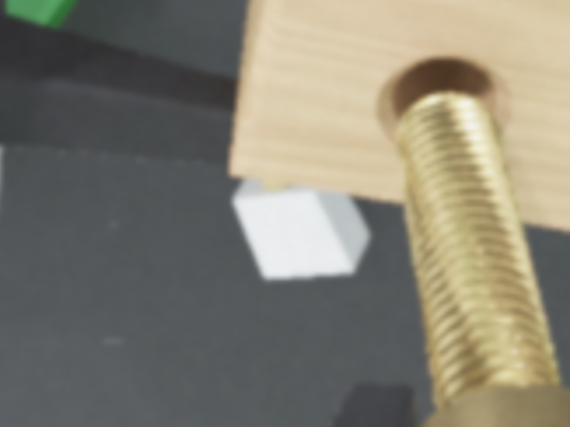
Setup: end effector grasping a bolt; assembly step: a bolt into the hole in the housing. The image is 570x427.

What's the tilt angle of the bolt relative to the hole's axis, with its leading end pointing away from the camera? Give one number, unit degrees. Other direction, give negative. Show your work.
Leading end at (446, 132)
30 mm back along its center line: (483, 320)
If it were straight, that would be at (456, 333)
The difference has a component of 10.3 px toward the camera
At about 6.5 px/mm, that's 10.3 / 6.5 = 1.6 mm
Its rear end leans asin(1.6 / 30) = 3° that way, so its leading end points away from the camera
So: +3

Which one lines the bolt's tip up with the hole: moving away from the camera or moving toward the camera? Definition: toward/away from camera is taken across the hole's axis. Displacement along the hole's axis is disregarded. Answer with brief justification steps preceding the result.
Leading end at (446, 132), hole at (444, 109)
Gap along the axis ≈ 2.1 mm
Pushed straight in, it lands at (445, 120)
Its miss has a component of 10.9 px away from the camera
Scale that way ≈ 6.55 px/mm
Offset = 10.9 / 6.55 = 1.7 mm
So: toward

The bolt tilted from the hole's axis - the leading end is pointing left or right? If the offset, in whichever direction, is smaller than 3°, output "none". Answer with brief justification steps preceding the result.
Leading end at (446, 132)
30 mm back along its center line: (483, 320)
If it were straight, that would be at (456, 333)
The difference has a component of 27.3 px right
At about 10.09 px/mm, that's 27.3 / 10.09 = 2.7 mm
Its rear end leans asin(2.7 / 30) = 5° that way, so its leading end points left
So: left

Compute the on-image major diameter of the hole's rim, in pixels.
107 px

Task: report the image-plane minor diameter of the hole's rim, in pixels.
81 px

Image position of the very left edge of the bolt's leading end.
(396, 137)

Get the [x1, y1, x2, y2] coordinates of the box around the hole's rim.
[390, 67, 497, 148]

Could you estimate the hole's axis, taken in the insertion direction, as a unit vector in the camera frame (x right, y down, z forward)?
[-0.07, -0.72, 0.70]

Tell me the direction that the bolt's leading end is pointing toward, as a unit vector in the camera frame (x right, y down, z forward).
[-0.16, -0.67, 0.73]

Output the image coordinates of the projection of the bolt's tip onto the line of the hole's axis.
(445, 121)
